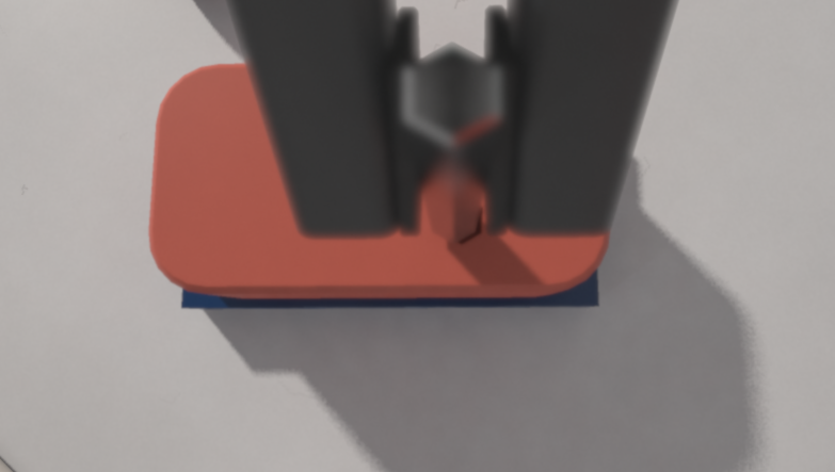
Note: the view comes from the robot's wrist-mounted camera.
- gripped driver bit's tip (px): (453, 220)
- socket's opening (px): (461, 219)
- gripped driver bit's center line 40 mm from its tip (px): (452, 133)
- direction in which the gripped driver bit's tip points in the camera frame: [0.02, 0.16, 0.99]
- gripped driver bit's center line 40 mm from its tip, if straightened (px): (452, 133)
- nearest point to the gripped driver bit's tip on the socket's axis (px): (461, 218)
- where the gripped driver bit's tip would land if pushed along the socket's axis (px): (453, 221)
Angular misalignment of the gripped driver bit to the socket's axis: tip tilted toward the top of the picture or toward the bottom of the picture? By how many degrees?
0°
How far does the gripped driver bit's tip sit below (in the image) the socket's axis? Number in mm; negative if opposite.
0.2
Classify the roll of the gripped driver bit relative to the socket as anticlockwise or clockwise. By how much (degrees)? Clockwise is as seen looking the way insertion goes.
0°
